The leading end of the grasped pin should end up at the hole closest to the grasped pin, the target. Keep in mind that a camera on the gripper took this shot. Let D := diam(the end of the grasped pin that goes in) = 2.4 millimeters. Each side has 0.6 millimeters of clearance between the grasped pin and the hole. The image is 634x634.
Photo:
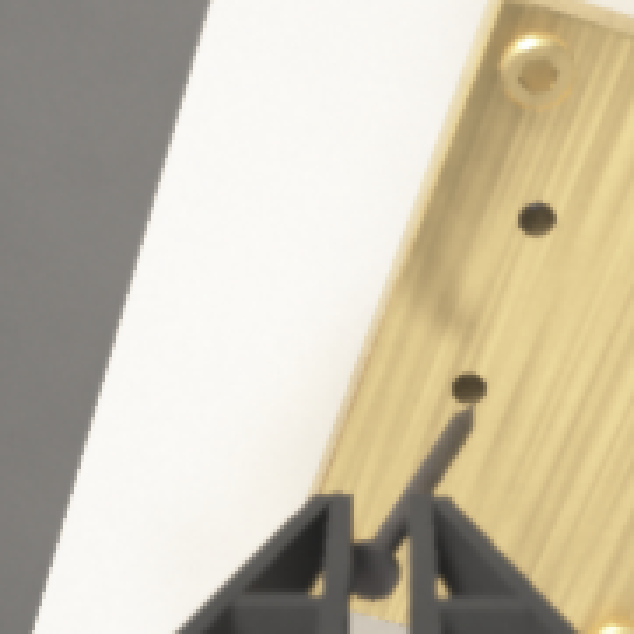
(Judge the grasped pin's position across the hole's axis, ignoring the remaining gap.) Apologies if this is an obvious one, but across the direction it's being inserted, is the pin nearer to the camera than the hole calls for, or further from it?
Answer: nearer

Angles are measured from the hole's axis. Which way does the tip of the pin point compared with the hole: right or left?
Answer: Right

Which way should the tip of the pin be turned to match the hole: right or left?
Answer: Left

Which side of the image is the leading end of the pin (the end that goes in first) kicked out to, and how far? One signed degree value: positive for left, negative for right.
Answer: -18°

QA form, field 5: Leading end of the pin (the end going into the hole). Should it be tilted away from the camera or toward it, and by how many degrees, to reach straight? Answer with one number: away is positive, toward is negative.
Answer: -3°

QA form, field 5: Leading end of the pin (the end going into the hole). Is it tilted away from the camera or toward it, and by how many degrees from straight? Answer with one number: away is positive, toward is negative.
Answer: 3°
